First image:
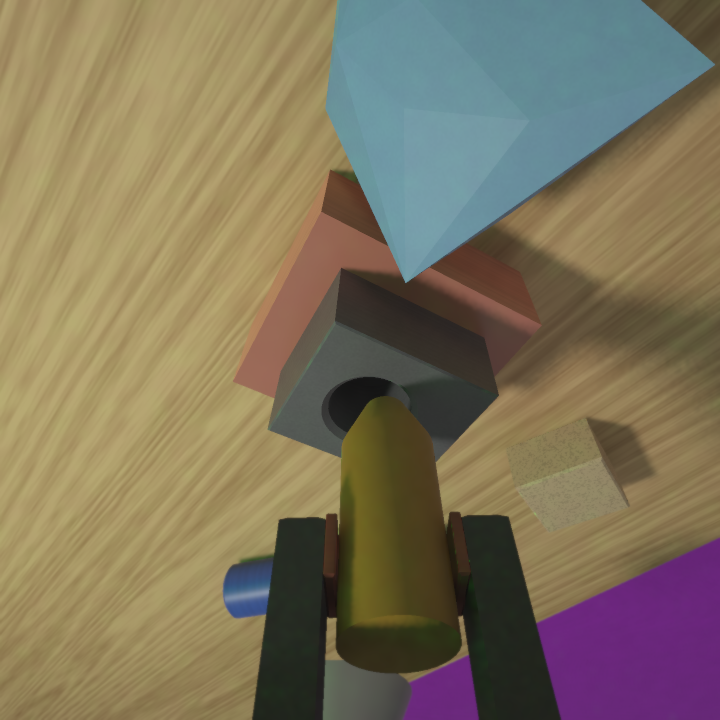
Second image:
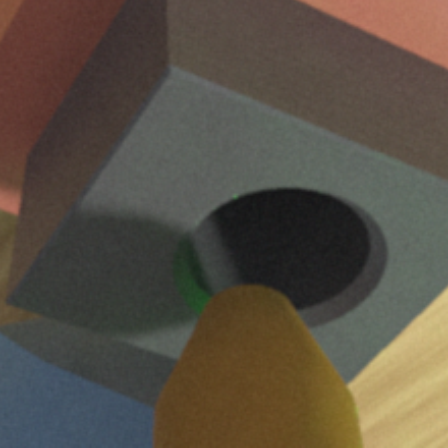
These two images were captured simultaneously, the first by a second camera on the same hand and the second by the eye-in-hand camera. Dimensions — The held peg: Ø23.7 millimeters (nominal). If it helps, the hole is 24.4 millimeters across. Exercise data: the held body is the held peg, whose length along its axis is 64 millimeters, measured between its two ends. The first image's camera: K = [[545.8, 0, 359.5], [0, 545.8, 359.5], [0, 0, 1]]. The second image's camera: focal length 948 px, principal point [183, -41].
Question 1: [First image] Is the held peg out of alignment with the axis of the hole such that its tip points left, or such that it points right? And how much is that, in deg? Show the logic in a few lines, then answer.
Tip at [385, 411]
50 mm back along its center line: [394, 578]
If it were straight, that would be at [386, 578]
The difference has a component of 8.2 px right
At about 4.83 px/mm, that's 8.2 / 4.83 = 1.7 mm
Its tail end leans asin(1.7 / 50) = 2° that way, so its tip points left
So: Left, 2°

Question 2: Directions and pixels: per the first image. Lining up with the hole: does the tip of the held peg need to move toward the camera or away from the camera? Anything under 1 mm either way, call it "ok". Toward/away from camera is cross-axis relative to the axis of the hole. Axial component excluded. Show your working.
The first image: tip at [385, 411], hole at [369, 413]
The second image: tip at [248, 314], hole at [280, 265]
Let g be the gap along the axis, d the offset away from the first image's camera, and s the offset to the right in the first image
s ≈ 4.4 mm
In the first image it looks -0.6 mm out along the axis: 0.69 g + 0.72 d - 0.01 s = -0.6
In the second image it looks 5.5 mm out along the axis: 0.77 g - 0.63 d - 0.1 s = 5.5
Solving: g = 4.0 mm, d = -4.6 mm
So: Away

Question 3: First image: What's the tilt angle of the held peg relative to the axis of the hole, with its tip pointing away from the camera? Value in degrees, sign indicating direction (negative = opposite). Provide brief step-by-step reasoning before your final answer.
If it were straight, the held peg would be seen about 44° from end-on
It's seen about 44° from end-on
Its tail end leans 44 - 44 = 0°
So: 0

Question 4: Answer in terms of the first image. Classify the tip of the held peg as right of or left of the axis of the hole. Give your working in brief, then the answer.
Tip at [385, 411], hole at [369, 413]
Gap along the axis ≈ 4.0 mm
Pushed straight in, it lands at [384, 401]
Its miss has a component of 15.3 px right
Scale that way ≈ 3.47 px/mm
Offset = 15.3 / 3.47 = 4.4 mm
So: Right
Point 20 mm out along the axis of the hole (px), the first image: [368, 466]
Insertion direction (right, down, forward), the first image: [0.03, -0.62, 0.79]
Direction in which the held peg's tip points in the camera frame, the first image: [0.00, -0.62, 0.79]
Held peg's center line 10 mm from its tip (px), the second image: [252, 384]
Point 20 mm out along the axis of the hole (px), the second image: [301, 407]
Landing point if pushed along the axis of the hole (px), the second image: [245, 289]

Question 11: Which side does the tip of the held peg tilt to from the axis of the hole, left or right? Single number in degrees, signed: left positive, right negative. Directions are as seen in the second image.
-2

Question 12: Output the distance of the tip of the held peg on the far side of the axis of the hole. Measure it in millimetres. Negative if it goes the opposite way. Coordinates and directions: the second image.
3.9

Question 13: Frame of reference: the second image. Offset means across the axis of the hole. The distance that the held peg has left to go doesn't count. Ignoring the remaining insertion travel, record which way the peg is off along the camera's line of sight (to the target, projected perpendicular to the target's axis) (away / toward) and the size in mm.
Away, 3.9 mm
